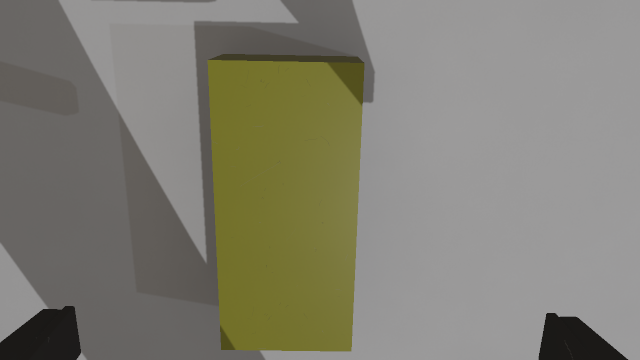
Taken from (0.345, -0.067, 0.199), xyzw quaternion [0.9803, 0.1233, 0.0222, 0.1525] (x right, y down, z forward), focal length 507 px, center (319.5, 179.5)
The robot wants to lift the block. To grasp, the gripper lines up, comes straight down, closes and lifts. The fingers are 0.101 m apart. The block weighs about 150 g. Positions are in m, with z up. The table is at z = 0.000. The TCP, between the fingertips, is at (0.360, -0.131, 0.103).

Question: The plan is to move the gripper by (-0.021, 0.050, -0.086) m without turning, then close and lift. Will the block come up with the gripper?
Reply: Yes.

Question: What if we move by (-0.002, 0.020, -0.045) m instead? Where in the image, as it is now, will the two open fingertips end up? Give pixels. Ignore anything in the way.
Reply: (149, 179) and (497, 185)

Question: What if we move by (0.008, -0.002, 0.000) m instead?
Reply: (114, 344) and (571, 350)

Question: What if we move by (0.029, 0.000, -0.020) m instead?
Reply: (225, 306) and (610, 312)

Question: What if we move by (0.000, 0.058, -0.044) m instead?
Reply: (176, 49) and (554, 56)
